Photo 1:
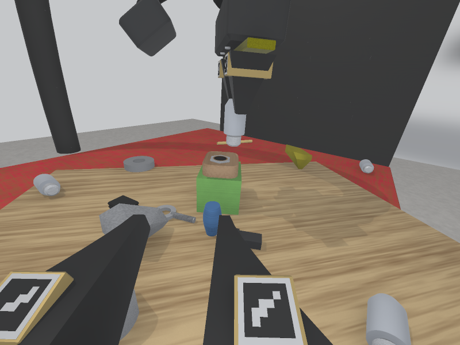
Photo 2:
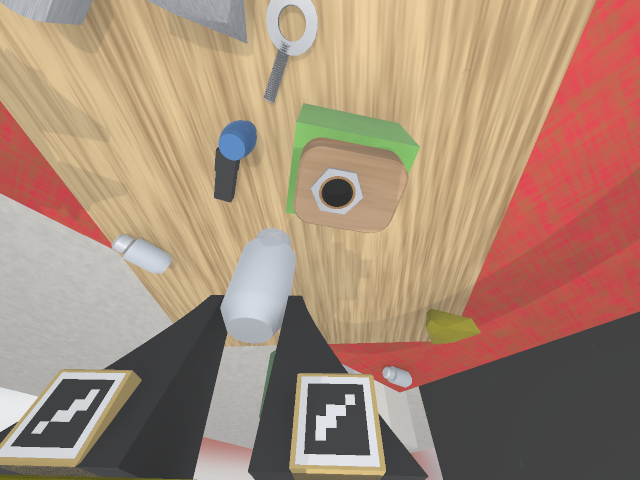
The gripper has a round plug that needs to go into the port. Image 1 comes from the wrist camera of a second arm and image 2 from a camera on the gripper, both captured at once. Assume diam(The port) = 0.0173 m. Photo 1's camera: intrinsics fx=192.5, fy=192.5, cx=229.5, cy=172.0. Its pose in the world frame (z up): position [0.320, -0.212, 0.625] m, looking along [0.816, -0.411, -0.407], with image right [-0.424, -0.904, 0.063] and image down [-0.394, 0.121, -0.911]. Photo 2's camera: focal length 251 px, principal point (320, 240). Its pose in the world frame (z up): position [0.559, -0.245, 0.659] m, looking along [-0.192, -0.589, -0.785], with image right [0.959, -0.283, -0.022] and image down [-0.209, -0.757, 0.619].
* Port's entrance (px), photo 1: (220, 158)
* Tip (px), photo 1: (233, 145)
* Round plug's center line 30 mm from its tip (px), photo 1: (235, 118)
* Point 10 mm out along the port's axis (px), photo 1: (220, 151)
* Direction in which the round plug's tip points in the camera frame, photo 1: [-0.06, 0.91, 0.41]
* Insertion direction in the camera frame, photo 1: [-0.06, 0.91, 0.41]
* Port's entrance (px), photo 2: (337, 193)
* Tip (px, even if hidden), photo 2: (274, 238)
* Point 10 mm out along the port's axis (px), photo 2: (337, 202)
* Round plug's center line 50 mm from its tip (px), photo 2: (249, 330)
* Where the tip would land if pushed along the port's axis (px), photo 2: (282, 209)
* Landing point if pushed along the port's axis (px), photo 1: (231, 167)
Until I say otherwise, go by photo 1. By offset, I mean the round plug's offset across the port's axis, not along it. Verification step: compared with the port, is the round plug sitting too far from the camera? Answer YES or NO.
NO
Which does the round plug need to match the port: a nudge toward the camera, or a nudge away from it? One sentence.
It needs a nudge away from the camera.
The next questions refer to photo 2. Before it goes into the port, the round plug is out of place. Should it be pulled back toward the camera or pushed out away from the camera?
Pulled back
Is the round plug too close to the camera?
No.
